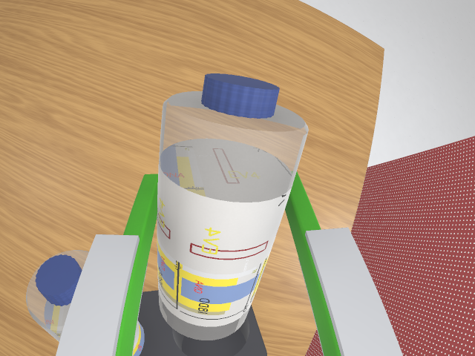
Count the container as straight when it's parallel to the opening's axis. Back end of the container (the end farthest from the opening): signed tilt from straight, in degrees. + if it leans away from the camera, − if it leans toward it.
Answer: 5°

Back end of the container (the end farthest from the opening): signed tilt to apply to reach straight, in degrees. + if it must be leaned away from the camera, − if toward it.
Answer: -5°

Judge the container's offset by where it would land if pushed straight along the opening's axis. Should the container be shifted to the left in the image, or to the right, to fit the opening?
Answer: It should be shifted to the right.

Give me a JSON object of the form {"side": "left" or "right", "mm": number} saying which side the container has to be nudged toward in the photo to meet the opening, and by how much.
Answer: {"side": "right", "mm": 2.2}

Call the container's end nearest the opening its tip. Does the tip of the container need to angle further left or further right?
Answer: Further right

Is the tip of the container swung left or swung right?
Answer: It's swung left.

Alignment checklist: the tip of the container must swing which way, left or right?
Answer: right
